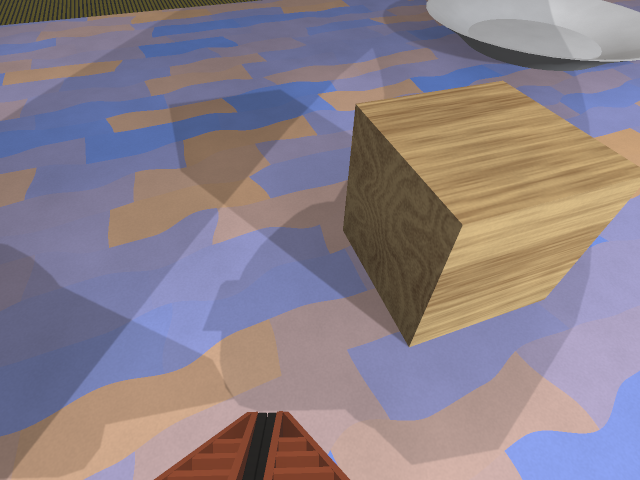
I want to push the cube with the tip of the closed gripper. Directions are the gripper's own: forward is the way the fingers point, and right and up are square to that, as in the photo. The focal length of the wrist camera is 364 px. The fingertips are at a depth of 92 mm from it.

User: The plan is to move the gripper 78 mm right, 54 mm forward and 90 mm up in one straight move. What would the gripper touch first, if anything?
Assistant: The cube

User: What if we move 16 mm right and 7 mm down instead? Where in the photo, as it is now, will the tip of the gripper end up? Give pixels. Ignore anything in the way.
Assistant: (331, 451)
